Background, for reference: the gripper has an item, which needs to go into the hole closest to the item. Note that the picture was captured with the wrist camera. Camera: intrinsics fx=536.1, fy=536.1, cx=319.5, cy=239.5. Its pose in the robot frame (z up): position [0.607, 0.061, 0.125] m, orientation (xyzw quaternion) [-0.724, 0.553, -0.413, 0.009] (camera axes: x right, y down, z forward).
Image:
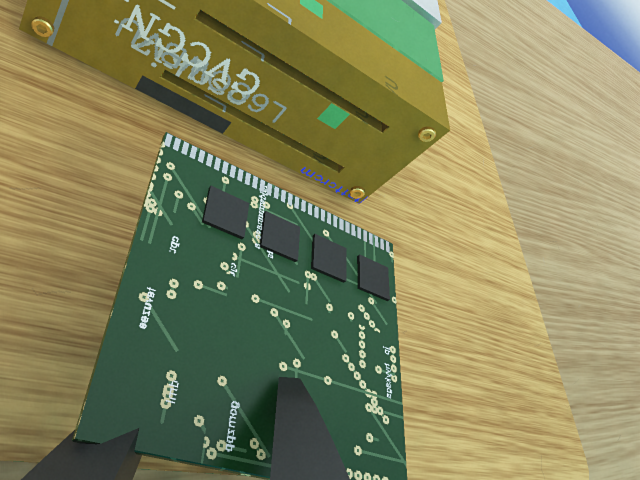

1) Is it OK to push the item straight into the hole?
Yes. It's lined up and straight, so push it straight in.
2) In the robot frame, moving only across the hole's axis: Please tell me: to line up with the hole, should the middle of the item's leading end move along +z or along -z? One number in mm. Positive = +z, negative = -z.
0
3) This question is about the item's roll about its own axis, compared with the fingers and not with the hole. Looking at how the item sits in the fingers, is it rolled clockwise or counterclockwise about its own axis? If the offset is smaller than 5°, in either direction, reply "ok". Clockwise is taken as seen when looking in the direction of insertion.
clockwise
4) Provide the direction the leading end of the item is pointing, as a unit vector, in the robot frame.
[1.00, 0.02, 0.00]
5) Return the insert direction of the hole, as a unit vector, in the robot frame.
[1.00, 0.03, 0.00]
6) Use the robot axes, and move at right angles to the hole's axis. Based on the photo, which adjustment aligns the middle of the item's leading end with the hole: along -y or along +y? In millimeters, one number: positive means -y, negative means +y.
0
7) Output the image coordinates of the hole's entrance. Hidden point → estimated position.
[300, 77]
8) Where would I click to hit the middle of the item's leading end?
[290, 195]
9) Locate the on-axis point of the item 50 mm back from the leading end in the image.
[274, 388]
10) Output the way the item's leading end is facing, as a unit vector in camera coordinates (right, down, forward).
[0.03, -0.80, 0.60]
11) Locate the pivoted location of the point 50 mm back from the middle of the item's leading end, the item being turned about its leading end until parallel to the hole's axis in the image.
[275, 388]
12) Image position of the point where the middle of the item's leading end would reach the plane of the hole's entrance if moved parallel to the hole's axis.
[299, 76]
